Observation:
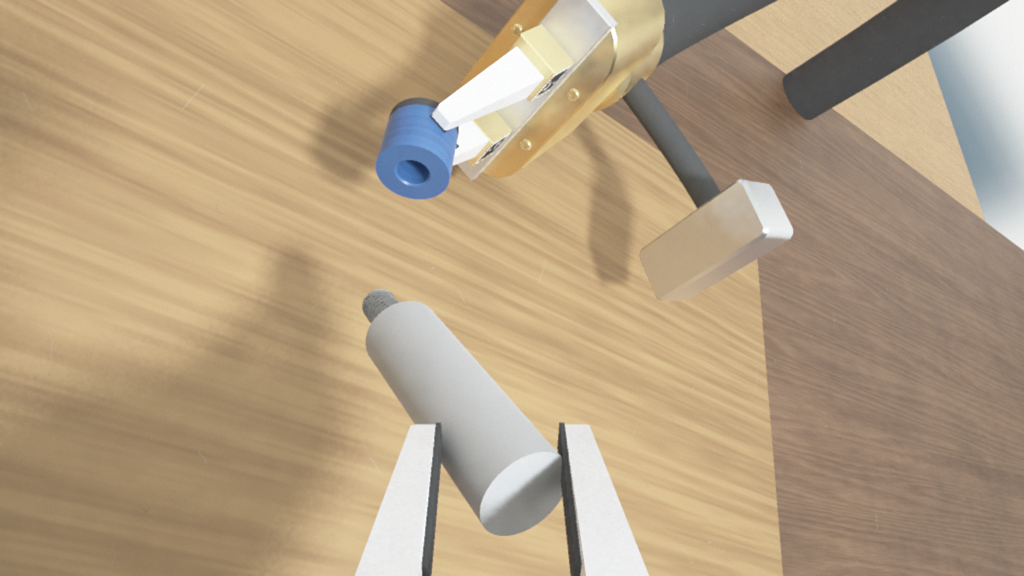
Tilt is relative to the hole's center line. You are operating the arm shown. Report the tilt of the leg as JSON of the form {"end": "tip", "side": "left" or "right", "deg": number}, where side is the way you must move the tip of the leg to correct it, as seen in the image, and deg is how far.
{"end": "tip", "side": "right", "deg": 25}
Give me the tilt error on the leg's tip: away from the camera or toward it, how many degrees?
Away from the camera, 34°
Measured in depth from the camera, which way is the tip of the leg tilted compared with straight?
Away from the camera
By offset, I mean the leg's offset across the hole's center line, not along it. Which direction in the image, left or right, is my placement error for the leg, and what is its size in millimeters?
Left, 0.7 mm
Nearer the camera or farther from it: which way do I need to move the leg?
Farther from it.
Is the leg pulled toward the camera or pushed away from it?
pulled
